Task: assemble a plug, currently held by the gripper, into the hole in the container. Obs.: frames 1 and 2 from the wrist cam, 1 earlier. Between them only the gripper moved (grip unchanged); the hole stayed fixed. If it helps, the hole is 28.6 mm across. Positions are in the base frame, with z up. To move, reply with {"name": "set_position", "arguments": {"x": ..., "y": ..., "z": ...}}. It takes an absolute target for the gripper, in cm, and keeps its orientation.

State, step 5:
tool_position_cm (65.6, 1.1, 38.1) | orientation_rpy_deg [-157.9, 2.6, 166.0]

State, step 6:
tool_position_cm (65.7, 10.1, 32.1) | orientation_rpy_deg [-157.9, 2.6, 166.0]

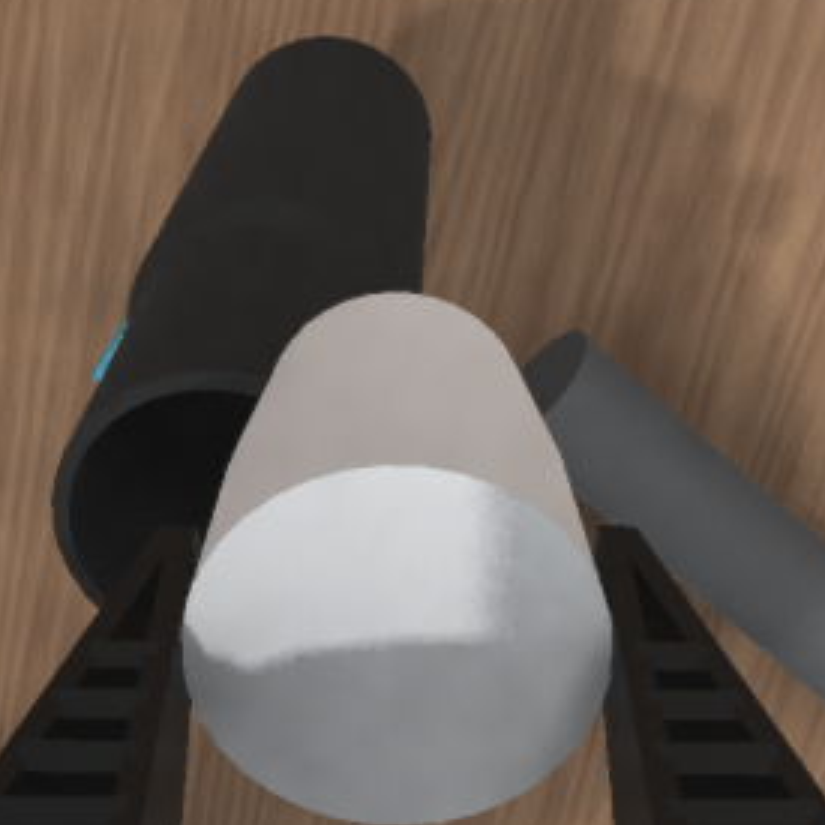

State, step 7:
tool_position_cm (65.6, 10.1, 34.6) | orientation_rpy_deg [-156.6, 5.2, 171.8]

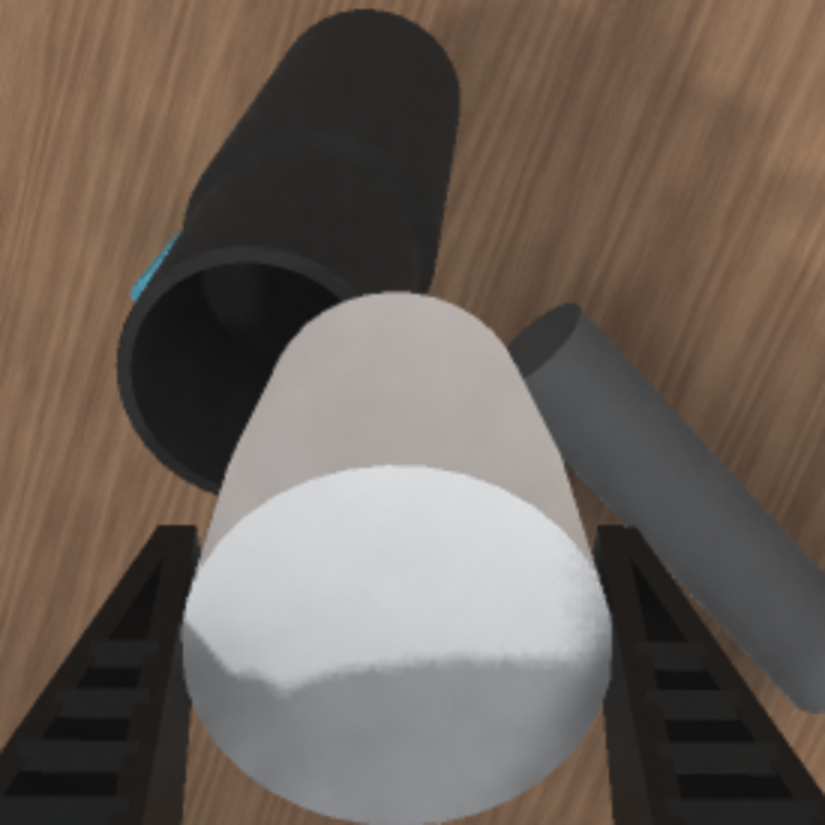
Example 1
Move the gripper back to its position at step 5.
{"name": "set_position", "arguments": {"x": 65.6, "y": 1.1, "z": 38.1}}

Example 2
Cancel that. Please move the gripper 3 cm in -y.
{"name": "set_position", "arguments": {"x": 65.6, "y": 7.1, "z": 34.6}}
